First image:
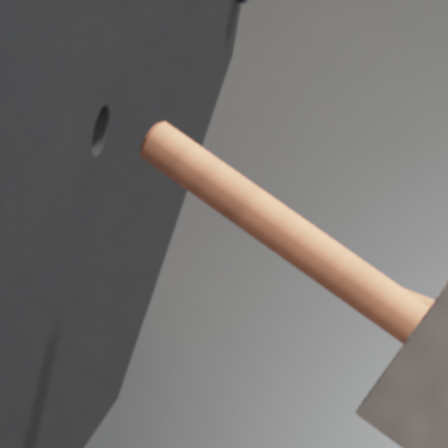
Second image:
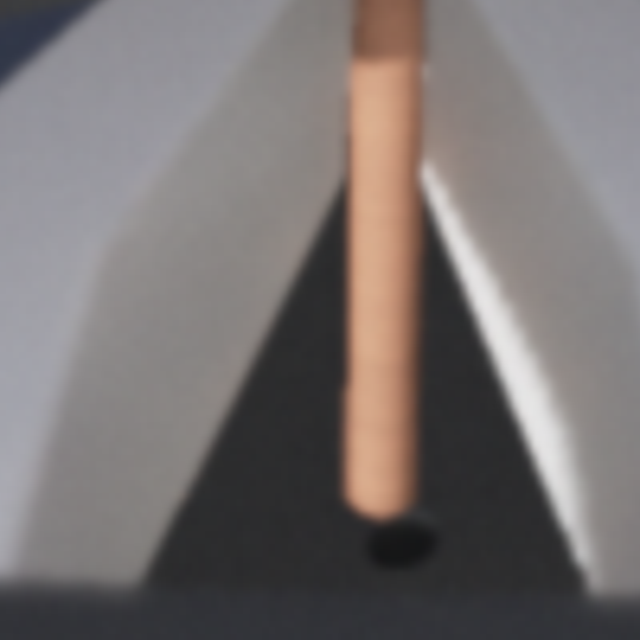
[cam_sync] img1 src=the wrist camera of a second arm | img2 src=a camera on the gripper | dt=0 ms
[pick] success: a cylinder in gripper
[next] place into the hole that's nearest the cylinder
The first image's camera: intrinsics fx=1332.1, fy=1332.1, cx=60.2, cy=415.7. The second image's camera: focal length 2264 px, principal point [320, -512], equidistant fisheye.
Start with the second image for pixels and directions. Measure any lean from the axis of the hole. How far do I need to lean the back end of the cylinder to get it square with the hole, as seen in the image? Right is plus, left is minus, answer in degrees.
-19.4°

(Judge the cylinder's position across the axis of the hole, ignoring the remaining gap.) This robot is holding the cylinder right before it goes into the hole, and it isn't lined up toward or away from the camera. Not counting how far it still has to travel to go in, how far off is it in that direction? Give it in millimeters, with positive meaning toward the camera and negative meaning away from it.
+0.6 mm

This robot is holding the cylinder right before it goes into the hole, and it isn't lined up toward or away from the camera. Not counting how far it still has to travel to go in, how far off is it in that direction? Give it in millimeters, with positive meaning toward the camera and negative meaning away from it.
+0.6 mm

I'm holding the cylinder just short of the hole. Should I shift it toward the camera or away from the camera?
I should shift it away from the camera.

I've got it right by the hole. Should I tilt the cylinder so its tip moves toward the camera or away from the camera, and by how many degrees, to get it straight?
Tip away from the camera, 9.1°

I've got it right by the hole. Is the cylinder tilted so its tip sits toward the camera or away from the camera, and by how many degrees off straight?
Tip toward the camera, 9.1°

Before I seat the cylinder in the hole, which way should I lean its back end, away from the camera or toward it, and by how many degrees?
Toward the camera, by 9.1 degrees.
